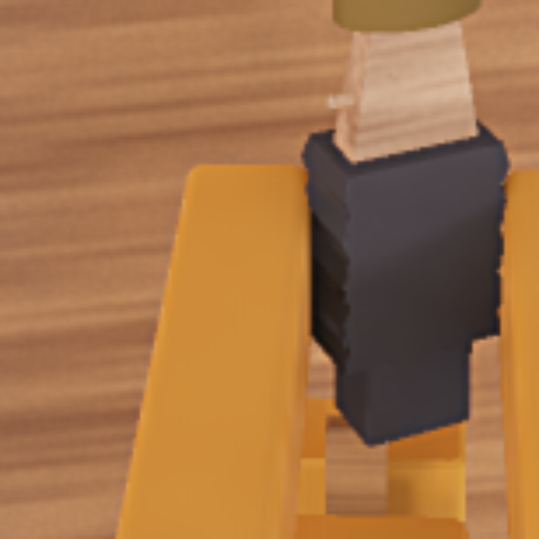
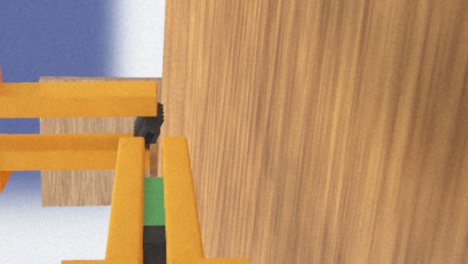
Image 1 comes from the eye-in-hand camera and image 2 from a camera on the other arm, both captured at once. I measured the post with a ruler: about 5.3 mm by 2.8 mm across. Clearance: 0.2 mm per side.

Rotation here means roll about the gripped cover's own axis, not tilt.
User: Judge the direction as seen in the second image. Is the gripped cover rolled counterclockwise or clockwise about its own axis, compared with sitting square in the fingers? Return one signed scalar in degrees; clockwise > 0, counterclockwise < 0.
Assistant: +27
